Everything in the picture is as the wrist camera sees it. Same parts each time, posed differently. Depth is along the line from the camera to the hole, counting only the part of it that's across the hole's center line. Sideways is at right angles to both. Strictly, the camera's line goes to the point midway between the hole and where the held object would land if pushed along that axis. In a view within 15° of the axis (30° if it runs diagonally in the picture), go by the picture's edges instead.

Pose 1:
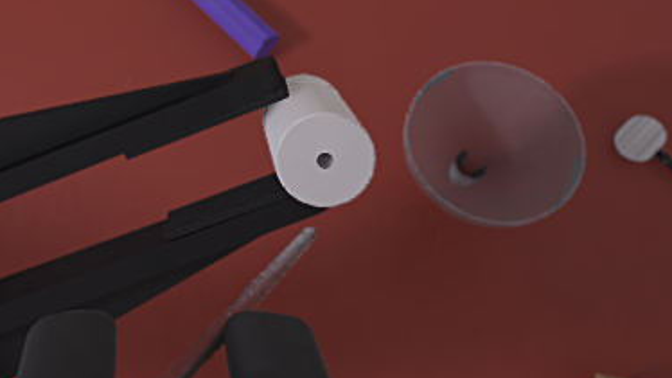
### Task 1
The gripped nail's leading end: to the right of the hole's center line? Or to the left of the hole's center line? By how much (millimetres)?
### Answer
5.1 mm left
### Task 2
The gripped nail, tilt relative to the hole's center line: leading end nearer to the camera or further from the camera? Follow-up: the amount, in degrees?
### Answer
17 deg further
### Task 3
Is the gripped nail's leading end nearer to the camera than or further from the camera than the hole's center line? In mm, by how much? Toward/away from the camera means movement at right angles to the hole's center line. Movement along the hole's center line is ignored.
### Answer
1.7 mm further
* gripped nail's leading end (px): (314, 229)

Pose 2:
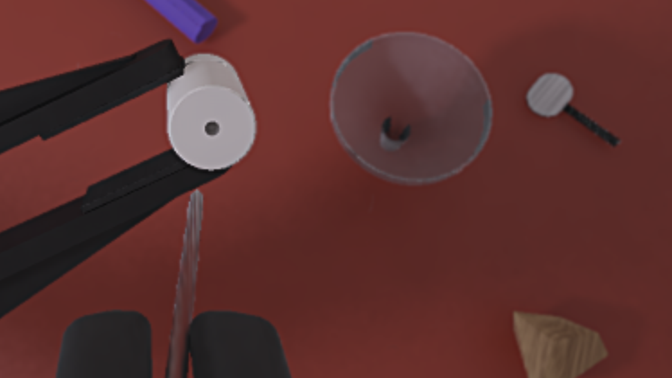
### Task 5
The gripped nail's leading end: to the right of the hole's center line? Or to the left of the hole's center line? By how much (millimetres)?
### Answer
4.0 mm left
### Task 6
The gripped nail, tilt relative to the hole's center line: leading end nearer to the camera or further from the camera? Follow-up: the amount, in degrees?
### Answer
4 deg further
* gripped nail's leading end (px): (197, 190)

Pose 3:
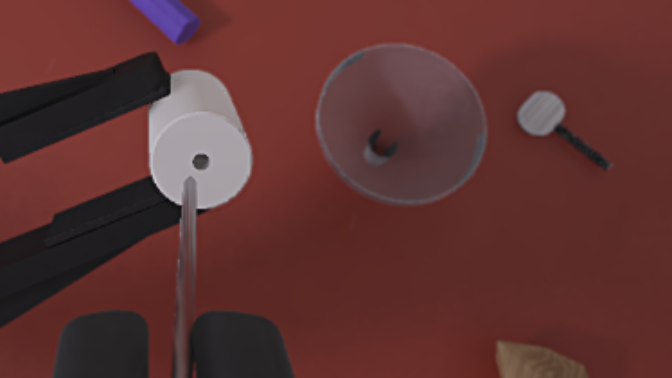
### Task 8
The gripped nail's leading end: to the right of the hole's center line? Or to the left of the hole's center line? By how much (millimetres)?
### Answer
1.9 mm left
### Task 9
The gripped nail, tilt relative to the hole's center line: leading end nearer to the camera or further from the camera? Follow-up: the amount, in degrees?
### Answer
1 deg further
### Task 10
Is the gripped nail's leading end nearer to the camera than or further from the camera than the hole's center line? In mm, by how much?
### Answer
1.5 mm nearer
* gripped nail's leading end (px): (190, 176)

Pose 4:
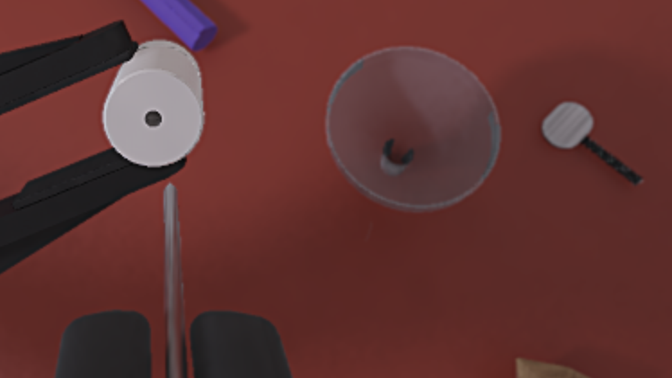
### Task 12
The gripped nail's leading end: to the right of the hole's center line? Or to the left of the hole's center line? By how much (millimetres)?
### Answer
3.6 mm right
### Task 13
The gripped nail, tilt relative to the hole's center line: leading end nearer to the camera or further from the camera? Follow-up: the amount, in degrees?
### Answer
0 deg
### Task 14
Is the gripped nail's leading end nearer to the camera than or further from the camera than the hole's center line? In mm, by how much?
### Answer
5.9 mm further
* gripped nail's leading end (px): (170, 184)

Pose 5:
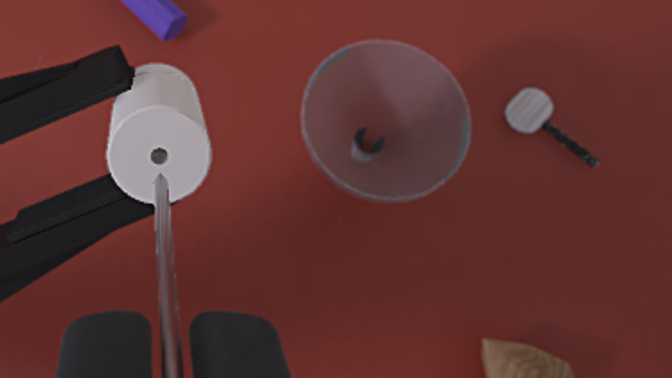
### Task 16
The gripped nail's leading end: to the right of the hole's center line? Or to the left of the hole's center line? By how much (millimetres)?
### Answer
0.0 mm
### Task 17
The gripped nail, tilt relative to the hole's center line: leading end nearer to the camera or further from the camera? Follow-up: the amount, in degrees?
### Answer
0 deg
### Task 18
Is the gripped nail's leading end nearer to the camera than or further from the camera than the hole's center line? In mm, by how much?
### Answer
0.0 mm
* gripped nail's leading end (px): (160, 174)
